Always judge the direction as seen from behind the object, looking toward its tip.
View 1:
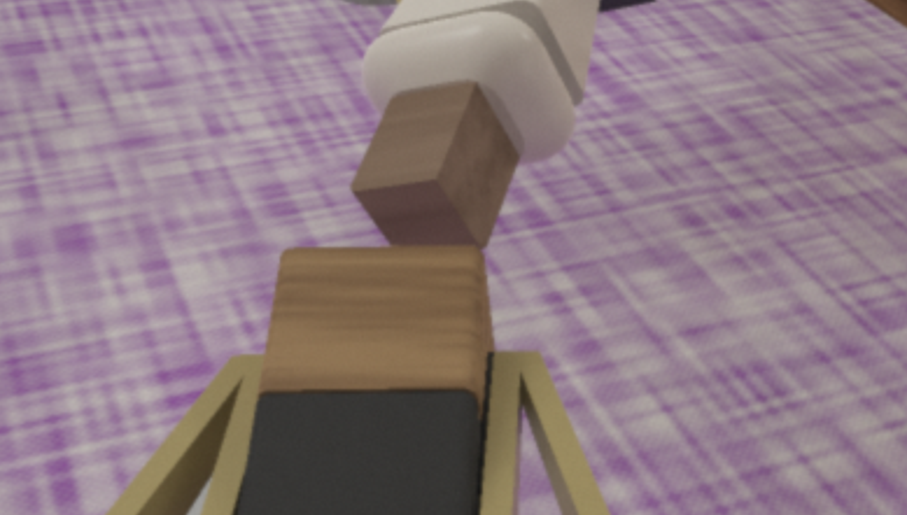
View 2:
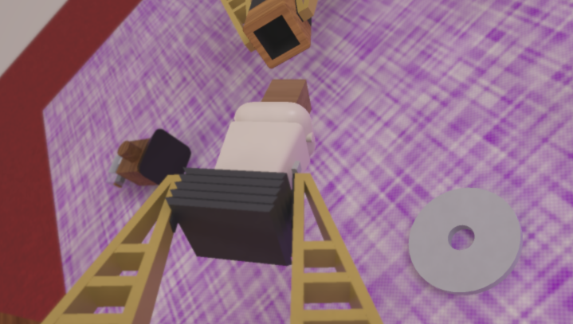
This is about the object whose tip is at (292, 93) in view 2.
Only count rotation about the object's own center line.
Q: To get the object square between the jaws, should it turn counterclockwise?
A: no
